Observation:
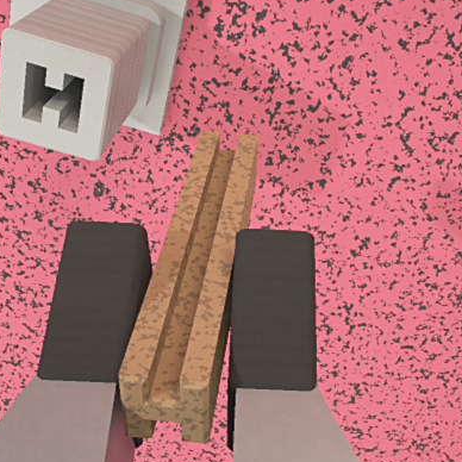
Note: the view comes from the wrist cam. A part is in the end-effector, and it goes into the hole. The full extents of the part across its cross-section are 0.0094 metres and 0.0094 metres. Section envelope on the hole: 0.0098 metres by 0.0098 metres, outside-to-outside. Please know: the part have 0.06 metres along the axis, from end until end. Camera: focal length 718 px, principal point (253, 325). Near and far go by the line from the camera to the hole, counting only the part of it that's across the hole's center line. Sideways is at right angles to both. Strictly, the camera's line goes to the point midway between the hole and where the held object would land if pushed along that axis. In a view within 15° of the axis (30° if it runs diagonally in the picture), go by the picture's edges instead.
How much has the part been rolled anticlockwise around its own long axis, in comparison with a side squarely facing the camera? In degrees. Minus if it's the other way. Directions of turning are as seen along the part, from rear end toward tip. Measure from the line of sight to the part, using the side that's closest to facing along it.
12
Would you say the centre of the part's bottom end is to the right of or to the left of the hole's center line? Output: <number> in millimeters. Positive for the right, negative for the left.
30
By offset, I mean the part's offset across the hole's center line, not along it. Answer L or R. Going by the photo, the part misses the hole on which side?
R
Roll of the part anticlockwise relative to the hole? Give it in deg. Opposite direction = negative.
13
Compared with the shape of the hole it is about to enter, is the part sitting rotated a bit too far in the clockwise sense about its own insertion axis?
No
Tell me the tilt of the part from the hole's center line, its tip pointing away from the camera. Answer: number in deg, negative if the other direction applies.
-4
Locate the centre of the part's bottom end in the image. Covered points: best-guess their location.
(229, 157)
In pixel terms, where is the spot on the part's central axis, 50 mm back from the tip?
(180, 352)
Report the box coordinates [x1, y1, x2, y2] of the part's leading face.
[205, 133, 254, 180]
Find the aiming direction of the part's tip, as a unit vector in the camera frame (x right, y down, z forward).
[0.09, -0.64, 0.77]
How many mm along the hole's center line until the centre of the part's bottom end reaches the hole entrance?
3 mm
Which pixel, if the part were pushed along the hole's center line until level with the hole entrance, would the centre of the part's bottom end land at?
(231, 150)
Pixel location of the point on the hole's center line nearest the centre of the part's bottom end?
(46, 104)
